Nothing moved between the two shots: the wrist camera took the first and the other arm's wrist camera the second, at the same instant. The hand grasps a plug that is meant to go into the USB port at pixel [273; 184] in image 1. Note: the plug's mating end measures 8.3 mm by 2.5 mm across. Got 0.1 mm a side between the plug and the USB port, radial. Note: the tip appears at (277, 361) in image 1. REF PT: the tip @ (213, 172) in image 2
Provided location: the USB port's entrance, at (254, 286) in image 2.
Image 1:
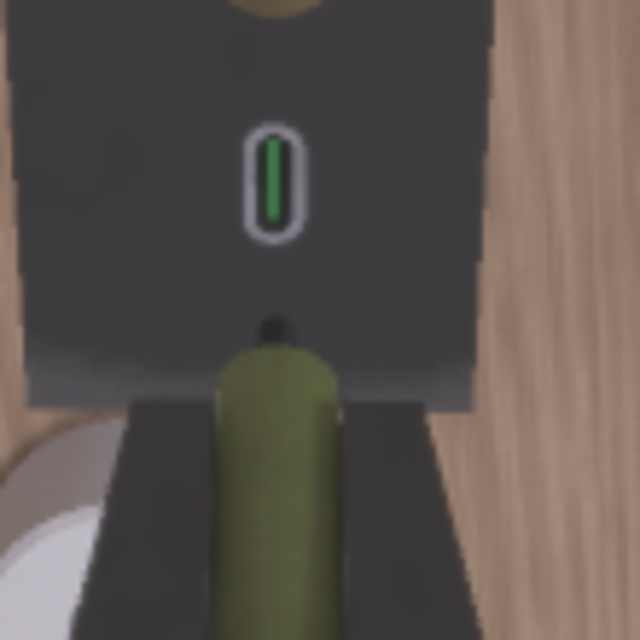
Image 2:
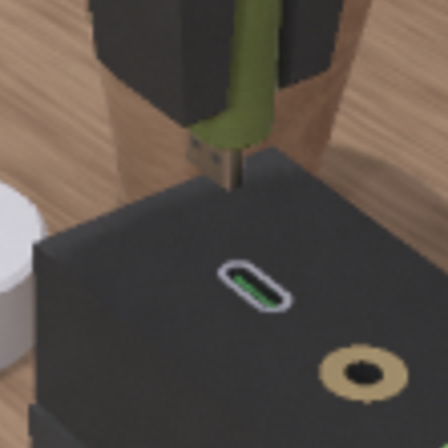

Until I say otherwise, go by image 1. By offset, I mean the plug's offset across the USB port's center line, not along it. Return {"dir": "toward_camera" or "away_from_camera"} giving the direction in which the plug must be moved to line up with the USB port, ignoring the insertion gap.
{"dir": "toward_camera"}

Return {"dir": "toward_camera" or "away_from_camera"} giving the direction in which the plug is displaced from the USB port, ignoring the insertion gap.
{"dir": "away_from_camera"}
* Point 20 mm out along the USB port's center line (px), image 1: (272, 350)
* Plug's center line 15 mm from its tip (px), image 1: (276, 497)
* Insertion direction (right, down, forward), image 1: [0.01, -0.56, 0.83]
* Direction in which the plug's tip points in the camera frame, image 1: [0.01, -0.56, 0.83]
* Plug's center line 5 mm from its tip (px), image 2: (215, 133)
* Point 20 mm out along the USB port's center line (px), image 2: (264, 134)
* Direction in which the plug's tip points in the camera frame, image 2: [0.01, 0.75, 0.66]
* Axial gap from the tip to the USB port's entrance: 11.0 mm
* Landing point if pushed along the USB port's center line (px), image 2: (210, 253)
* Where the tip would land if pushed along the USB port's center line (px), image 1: (277, 271)
